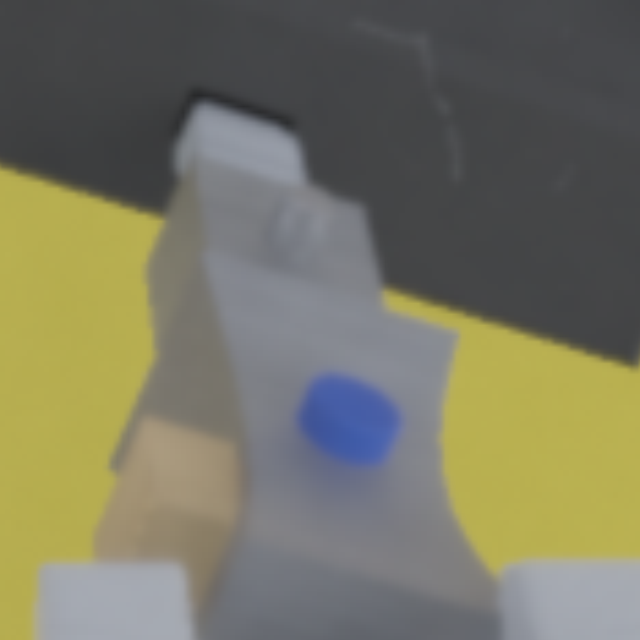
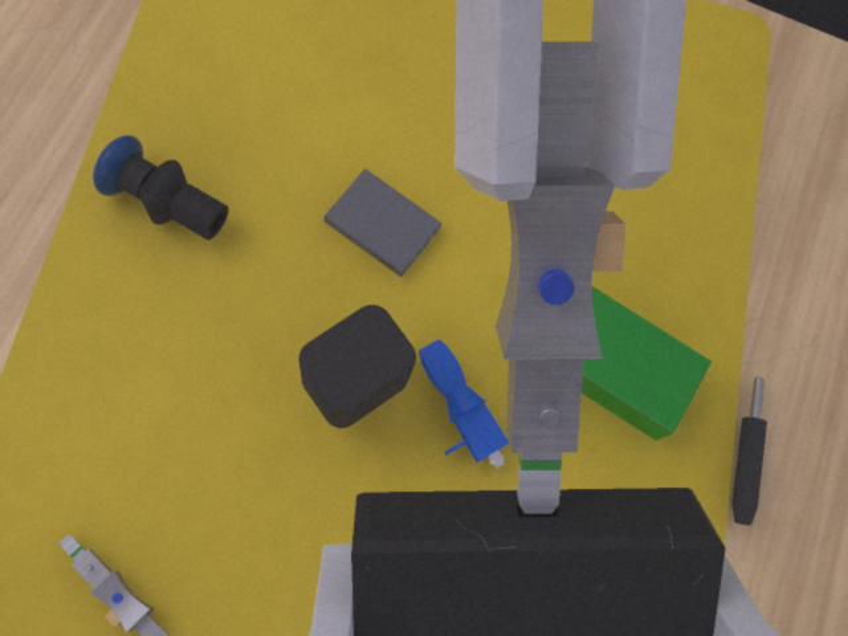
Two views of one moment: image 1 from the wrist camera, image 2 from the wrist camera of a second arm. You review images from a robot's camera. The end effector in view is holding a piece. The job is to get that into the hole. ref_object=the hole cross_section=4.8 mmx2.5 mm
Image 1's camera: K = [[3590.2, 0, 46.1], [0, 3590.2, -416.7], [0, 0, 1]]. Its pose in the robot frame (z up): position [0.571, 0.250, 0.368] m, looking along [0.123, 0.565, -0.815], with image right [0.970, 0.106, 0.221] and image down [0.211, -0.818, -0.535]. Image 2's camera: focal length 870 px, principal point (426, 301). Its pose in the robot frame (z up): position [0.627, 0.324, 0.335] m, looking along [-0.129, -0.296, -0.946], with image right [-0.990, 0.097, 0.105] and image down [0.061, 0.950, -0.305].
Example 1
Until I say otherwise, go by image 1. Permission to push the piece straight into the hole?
Yes. It's lined up and straight, so guide it straight in.
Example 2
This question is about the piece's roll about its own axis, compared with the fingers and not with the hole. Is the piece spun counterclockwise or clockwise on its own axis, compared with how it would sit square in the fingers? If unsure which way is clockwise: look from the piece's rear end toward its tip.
clockwise
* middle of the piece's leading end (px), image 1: (233, 131)
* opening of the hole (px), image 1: (233, 127)
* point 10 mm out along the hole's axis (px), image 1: (255, 243)
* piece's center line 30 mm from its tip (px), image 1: (307, 531)
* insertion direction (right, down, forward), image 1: [-0.04, -0.32, 0.95]
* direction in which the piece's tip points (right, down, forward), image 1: [-0.04, -0.32, 0.95]
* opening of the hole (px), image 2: (537, 511)
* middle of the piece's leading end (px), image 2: (537, 509)
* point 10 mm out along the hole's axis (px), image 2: (541, 435)
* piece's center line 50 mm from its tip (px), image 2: (560, 71)
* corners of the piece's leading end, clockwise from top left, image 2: (522, 505), (549, 505), (552, 513), (524, 513)
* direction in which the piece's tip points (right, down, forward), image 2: [0.00, 0.94, 0.34]
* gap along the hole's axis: 0.2 mm
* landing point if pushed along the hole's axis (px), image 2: (537, 510)
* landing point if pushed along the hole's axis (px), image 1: (233, 129)
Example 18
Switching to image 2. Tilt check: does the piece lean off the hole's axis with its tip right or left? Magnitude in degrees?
0°
